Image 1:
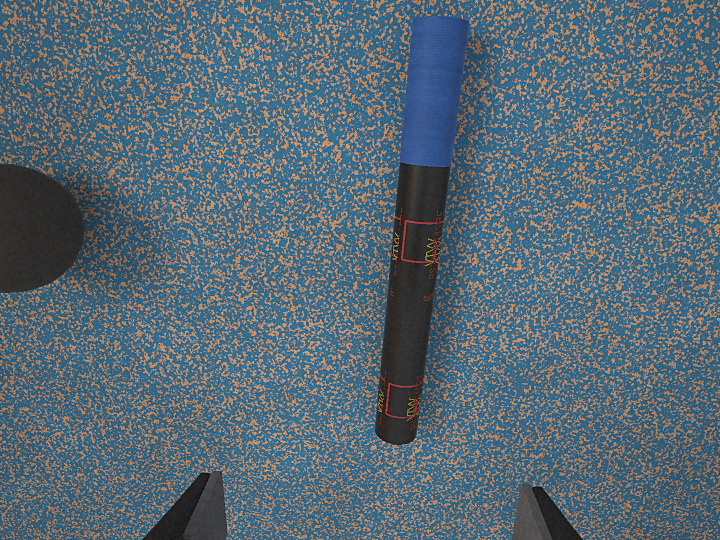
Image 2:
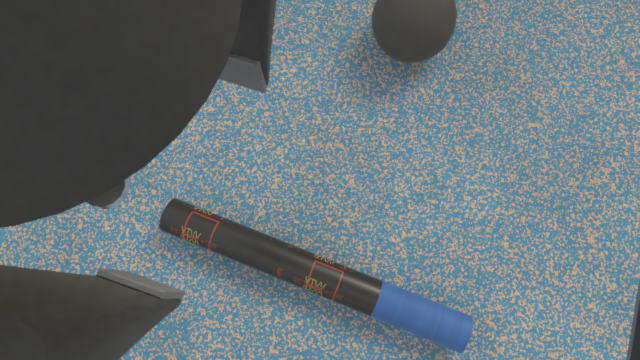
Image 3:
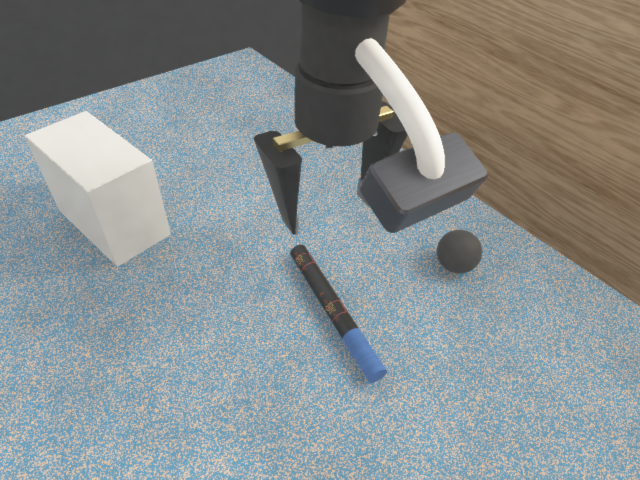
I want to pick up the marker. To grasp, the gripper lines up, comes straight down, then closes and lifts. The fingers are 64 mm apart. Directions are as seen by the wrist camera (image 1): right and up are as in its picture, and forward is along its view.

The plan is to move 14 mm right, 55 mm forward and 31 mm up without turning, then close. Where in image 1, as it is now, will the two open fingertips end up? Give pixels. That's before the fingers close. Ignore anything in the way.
(314, 331) and (504, 337)

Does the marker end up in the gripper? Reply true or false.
false

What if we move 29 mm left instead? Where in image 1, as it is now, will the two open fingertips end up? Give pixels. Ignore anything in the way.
(95, 502) and (382, 515)

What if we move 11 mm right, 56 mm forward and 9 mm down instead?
(302, 448) and (492, 456)

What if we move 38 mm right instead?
(394, 502) and (687, 515)

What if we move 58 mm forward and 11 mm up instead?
(273, 387) and (459, 394)

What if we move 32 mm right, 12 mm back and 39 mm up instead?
(372, 337) and (702, 348)

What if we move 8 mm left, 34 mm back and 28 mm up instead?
(110, 426) and (533, 443)
